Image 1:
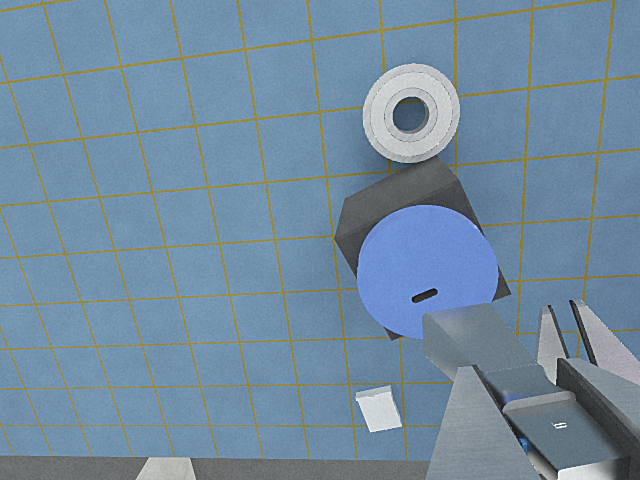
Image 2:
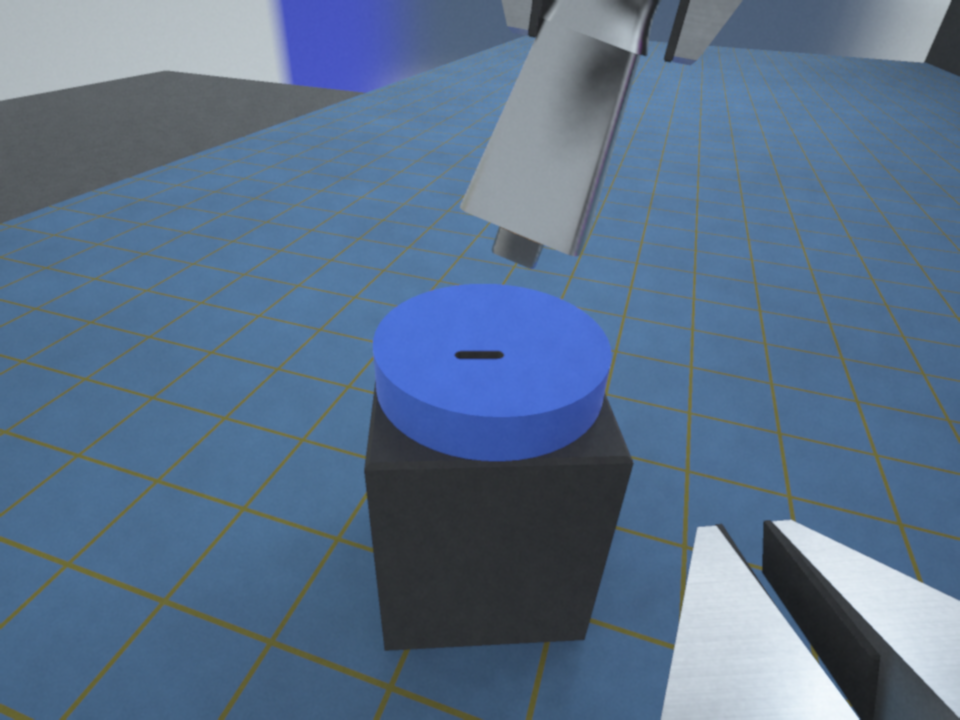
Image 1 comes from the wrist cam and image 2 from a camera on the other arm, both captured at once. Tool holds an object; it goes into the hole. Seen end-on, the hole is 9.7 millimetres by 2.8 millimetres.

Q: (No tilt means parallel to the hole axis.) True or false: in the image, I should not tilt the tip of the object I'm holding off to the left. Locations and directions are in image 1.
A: True
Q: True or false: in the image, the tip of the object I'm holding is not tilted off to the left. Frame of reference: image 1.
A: False
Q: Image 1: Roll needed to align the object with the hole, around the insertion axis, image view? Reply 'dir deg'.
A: ccw 22
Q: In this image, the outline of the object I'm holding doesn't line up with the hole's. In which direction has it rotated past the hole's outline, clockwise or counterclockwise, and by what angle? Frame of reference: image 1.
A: Clockwise, 22°.
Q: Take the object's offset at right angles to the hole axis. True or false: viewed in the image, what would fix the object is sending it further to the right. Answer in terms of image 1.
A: False
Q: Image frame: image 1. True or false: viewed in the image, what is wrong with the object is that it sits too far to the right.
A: True
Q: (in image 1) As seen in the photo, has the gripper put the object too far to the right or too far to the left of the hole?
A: It has put it too far to the right.
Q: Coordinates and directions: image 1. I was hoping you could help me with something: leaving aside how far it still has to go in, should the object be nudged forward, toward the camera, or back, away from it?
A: back
